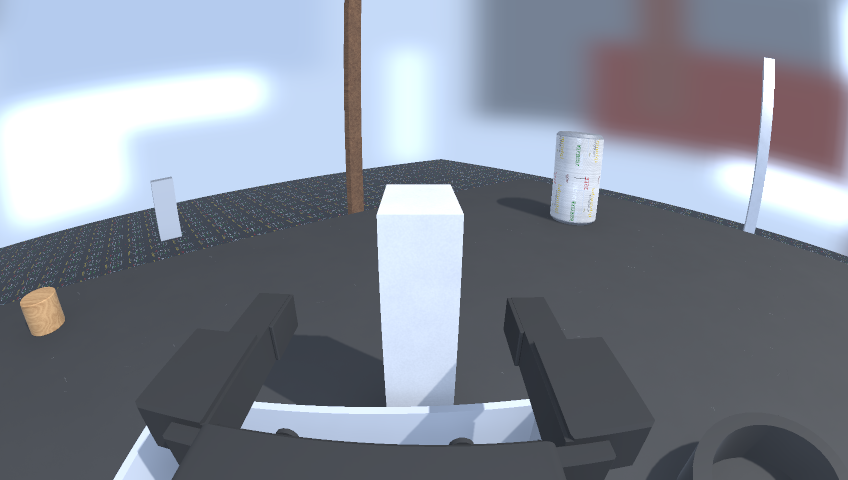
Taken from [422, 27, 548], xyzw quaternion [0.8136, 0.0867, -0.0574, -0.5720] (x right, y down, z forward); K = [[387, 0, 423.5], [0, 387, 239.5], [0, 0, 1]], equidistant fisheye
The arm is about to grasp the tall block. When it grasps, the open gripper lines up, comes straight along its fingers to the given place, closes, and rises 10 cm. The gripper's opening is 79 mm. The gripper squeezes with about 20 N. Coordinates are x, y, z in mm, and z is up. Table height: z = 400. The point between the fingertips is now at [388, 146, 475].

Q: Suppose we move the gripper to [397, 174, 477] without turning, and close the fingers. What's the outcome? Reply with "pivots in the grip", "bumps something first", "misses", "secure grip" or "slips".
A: secure grip

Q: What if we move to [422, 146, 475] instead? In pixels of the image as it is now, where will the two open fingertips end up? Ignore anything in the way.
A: [380, 323] and [593, 320]

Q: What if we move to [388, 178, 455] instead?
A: [333, 314] and [502, 316]
